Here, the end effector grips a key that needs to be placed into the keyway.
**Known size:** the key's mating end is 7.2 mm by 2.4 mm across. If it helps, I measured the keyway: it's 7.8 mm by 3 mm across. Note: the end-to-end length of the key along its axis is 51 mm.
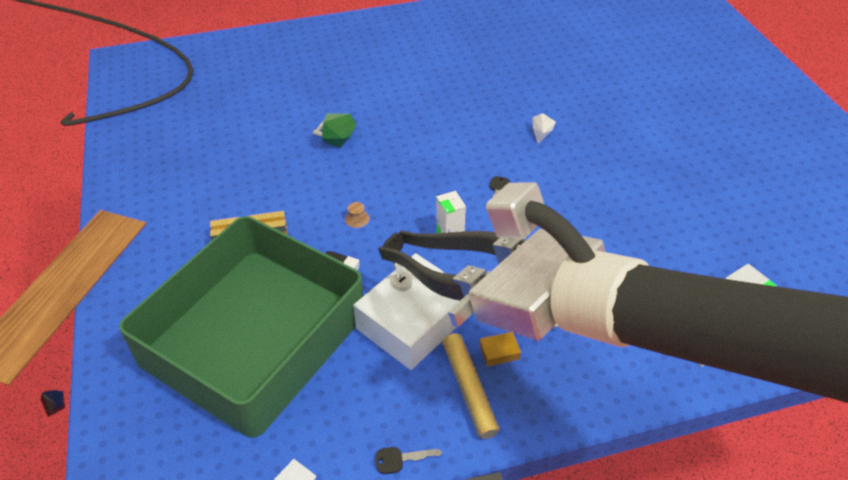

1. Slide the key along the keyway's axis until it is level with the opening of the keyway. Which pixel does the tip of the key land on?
(400, 277)
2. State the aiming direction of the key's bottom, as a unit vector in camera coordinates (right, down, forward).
[0.12, 0.67, 0.73]
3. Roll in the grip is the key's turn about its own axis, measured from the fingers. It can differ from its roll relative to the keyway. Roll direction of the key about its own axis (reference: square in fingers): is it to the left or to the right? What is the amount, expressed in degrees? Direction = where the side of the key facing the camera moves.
Can't tell exactly from this view: probably between 23 deg left and 14 deg right. A closer look or another angle would help.
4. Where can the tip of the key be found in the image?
(400, 277)
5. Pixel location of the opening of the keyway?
(402, 279)
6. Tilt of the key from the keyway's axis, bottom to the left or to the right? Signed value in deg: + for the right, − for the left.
6
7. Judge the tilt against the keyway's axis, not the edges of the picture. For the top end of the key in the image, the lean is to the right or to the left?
left
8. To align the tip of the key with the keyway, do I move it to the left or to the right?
right
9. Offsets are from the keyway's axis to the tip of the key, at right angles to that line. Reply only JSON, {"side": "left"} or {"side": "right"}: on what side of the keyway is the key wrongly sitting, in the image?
{"side": "left"}
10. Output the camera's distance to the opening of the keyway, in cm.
64.6 cm
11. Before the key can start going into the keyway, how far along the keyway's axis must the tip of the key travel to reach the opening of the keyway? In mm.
0 mm
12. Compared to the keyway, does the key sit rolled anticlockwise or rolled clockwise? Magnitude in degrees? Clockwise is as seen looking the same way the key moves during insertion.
Hard to tell from this view: somewhere between 18 deg clockwise and 18 deg anticlockwise. I'd look again from closer, or from another side.
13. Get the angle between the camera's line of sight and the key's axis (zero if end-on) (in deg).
41 deg
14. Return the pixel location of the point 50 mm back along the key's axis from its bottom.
(391, 238)
